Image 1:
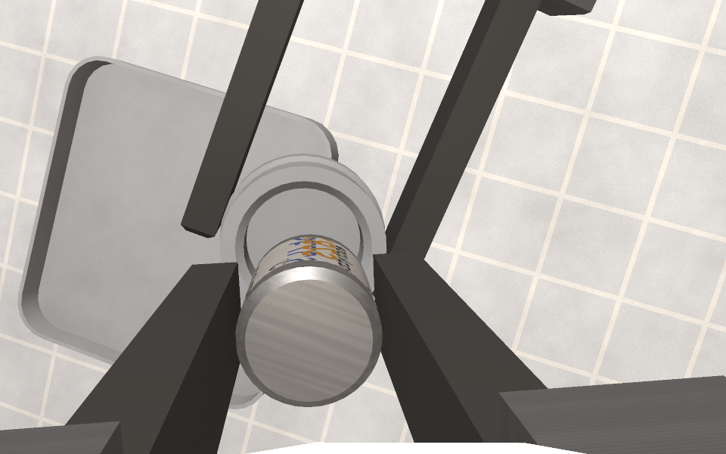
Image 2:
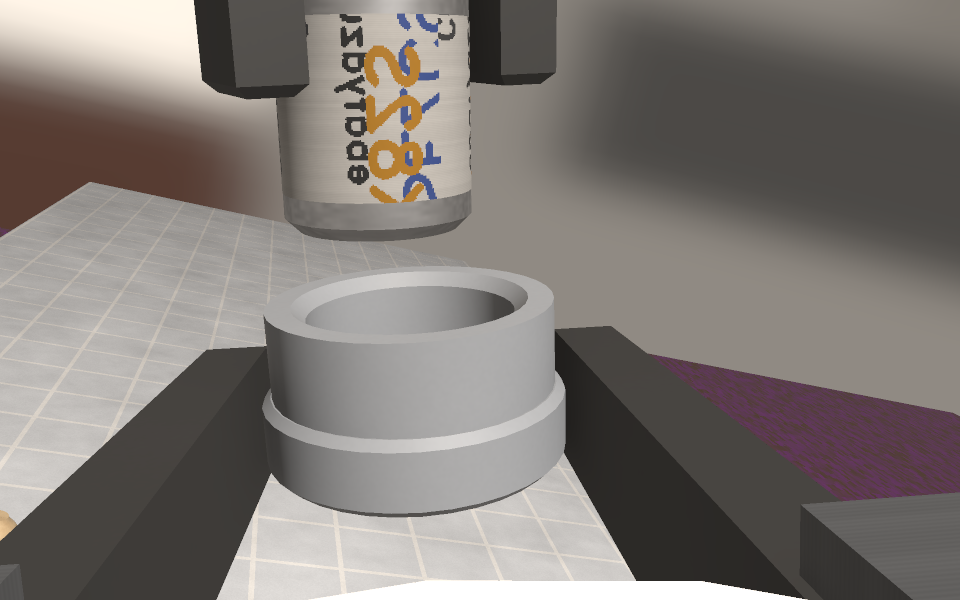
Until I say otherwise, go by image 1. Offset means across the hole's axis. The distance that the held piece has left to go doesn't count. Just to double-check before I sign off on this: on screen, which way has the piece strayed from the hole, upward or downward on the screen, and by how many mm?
Downward, 7.9 mm

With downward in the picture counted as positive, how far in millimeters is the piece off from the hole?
+7.9 mm

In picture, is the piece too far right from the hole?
Yes

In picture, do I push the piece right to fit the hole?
No
